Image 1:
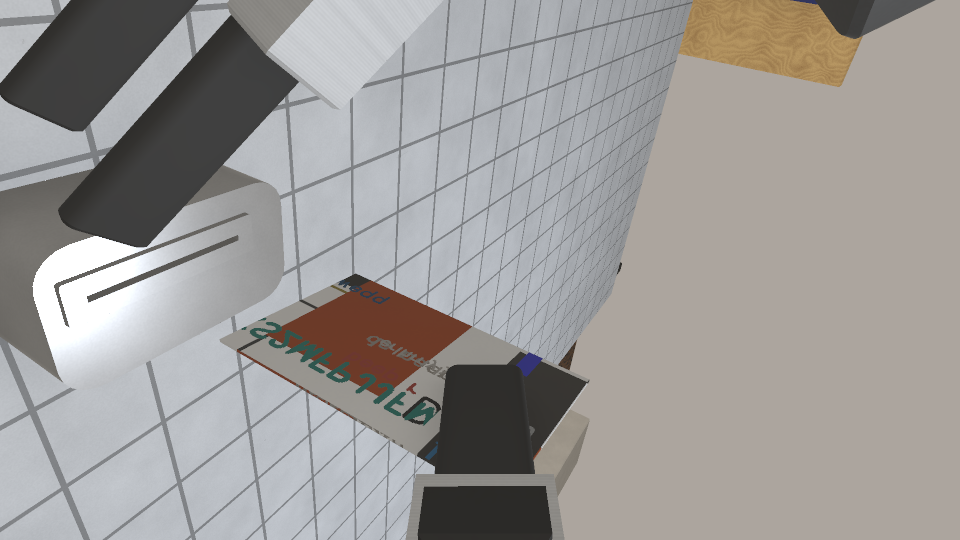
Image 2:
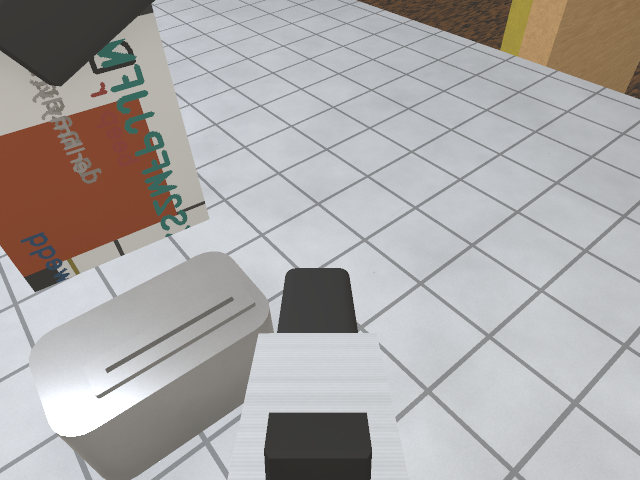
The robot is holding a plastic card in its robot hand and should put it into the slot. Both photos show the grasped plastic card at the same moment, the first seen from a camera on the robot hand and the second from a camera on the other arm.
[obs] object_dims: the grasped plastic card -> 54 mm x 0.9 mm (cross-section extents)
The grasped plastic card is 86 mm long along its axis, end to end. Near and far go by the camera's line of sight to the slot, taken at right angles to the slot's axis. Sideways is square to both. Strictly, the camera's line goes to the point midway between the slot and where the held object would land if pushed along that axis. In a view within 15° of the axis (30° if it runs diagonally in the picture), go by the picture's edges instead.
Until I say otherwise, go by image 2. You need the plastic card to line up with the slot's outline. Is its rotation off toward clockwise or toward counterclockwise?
It's off toward clockwise.

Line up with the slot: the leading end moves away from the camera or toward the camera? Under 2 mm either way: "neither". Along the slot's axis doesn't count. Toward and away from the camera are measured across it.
Away

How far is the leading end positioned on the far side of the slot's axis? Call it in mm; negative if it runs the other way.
-7.6

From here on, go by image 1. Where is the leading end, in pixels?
x=295, y=303

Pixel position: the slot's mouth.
x=171, y=265

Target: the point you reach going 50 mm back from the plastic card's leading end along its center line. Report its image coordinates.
x=431, y=371

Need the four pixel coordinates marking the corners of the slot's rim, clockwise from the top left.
x=86, y=296, x=237, y=234, x=238, y=240, x=88, y=302

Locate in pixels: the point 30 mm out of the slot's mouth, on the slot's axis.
x=231, y=297

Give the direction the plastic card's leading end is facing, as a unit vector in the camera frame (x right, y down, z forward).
[-0.86, -0.35, 0.38]

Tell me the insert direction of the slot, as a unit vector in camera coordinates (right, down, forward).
[-0.86, -0.35, 0.38]

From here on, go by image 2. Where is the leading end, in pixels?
x=128, y=252

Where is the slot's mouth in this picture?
x=173, y=332

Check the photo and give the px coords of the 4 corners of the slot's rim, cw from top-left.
x=105, y=368, x=231, y=296, x=234, y=300, x=107, y=373

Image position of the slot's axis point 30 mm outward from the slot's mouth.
x=152, y=285

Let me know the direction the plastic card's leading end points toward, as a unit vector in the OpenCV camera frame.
[0.04, 0.71, 0.70]

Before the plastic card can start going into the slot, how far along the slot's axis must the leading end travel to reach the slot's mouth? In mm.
54.9 mm

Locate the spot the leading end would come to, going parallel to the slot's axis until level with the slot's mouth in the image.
x=173, y=349

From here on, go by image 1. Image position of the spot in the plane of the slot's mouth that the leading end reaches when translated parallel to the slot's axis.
x=176, y=243

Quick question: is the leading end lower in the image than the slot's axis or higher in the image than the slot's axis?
Higher
